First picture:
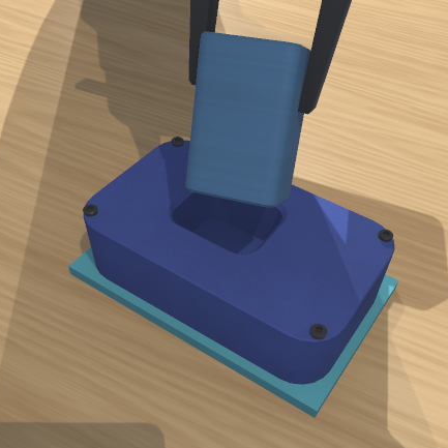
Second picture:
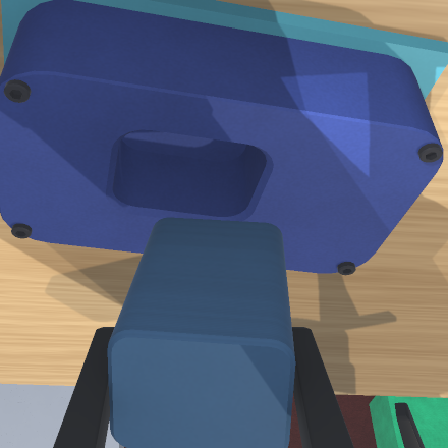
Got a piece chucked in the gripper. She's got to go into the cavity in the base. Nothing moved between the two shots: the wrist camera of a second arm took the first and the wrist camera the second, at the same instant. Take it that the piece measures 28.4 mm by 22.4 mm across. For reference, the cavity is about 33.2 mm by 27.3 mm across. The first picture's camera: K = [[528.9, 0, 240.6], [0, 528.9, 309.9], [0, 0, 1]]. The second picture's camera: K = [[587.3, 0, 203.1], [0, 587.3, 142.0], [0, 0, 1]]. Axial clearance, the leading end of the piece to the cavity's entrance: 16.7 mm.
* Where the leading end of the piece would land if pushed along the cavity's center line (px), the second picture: (215, 204)
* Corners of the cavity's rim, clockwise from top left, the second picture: (121, 130), (274, 152), (242, 224), (109, 208)
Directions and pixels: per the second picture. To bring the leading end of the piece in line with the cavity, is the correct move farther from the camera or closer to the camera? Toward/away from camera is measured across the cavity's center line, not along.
Closer
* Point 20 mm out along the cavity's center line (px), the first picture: (229, 164)
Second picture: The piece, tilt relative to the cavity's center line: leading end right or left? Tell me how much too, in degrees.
Right, 5°
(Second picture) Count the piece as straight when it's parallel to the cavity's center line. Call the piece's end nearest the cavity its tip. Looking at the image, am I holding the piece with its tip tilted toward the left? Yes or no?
No
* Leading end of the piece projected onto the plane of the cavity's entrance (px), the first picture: (236, 234)
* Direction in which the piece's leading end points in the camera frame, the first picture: [-0.14, 0.91, 0.38]
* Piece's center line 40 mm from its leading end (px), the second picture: (200, 390)
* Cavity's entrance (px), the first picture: (227, 212)
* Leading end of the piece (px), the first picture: (238, 194)
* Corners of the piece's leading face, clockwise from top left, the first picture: (184, 190), (210, 182), (288, 198), (271, 208)
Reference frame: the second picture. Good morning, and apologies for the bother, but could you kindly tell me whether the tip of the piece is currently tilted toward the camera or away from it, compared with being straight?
Away
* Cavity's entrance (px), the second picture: (187, 181)
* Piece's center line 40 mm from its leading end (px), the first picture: (258, 50)
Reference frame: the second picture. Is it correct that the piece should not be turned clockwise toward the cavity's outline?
No
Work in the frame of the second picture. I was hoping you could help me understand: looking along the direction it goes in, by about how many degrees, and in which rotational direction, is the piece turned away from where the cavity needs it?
12° counterclockwise
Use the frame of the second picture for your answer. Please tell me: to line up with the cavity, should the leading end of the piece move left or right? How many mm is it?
Left, 6.6 mm
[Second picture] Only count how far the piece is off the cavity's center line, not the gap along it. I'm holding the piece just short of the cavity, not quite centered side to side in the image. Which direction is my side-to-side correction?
Leftward.
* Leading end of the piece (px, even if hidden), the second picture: (216, 264)
